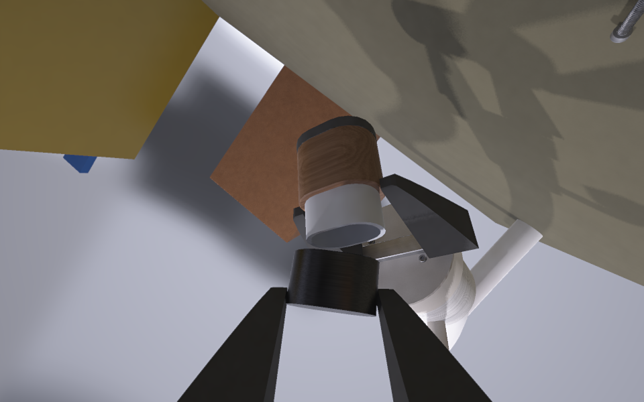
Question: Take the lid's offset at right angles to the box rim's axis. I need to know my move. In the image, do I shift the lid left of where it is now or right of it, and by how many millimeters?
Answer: Right of it, 5 mm
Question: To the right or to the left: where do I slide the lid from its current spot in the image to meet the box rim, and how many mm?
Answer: To the right, 5 mm
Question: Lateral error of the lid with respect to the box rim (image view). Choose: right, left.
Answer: Left
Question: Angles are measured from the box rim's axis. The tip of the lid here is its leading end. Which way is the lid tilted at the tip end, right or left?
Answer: Right
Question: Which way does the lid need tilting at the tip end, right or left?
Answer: Left
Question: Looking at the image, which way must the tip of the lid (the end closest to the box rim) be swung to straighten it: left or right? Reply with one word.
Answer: left
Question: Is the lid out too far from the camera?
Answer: Yes
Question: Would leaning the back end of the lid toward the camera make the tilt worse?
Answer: No
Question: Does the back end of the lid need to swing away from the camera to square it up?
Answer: No
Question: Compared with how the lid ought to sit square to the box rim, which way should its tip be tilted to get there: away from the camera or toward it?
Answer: Away from the camera
